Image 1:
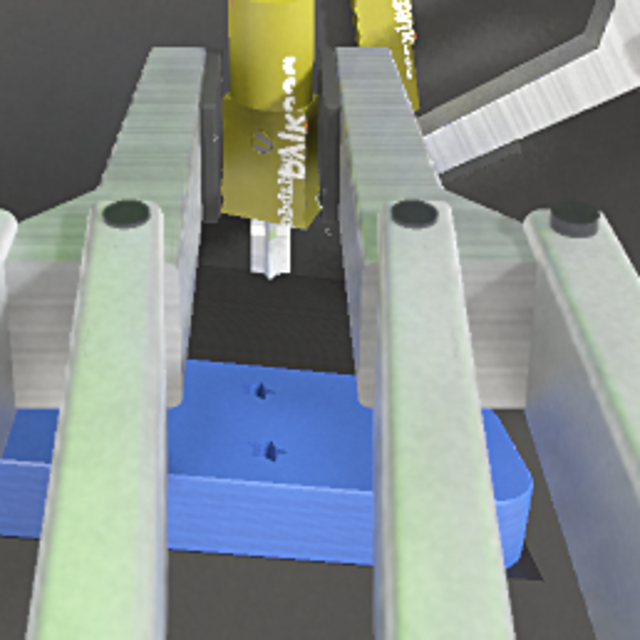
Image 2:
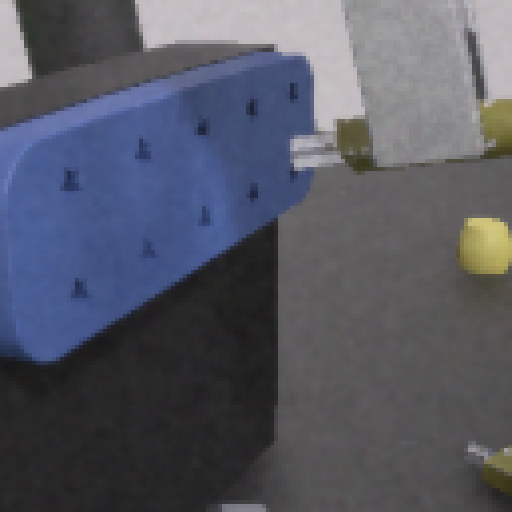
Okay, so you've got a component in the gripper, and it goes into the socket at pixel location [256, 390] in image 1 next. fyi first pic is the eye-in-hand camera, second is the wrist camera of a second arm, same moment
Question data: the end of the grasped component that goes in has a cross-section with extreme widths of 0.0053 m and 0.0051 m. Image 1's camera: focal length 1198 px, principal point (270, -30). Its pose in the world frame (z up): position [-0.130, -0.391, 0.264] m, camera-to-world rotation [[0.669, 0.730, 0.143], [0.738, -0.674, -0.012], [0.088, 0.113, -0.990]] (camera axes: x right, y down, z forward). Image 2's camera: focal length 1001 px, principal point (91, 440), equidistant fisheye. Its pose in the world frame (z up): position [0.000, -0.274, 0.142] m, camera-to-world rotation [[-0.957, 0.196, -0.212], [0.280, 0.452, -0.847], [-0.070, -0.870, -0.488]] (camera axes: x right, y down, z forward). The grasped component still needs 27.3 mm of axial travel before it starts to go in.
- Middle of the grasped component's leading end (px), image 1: (270, 268)
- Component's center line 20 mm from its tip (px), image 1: (270, 140)
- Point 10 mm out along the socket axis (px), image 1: (265, 330)
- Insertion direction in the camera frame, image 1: [-0.14, 0.99, 0.10]
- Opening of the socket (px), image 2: (149, 252)
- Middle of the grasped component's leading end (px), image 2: (293, 155)
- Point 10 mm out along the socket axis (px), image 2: (197, 259)
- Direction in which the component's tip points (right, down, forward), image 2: [-0.87, 0.04, 0.49]
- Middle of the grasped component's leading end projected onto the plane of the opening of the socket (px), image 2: (153, 141)
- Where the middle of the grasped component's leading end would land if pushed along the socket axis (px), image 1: (244, 453)
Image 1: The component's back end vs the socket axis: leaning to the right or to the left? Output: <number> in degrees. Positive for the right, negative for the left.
-7.2
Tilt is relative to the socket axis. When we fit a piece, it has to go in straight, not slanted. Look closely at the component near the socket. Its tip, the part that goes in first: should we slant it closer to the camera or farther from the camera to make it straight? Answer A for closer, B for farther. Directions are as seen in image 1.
A
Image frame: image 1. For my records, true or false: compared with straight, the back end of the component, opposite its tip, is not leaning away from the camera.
True
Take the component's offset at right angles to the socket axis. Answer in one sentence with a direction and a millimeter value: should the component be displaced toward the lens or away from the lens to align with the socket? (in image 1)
It should be displaced 20 mm away from the lens.
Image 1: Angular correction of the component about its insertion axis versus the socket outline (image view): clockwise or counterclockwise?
counterclockwise
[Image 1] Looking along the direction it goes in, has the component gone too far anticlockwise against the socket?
No
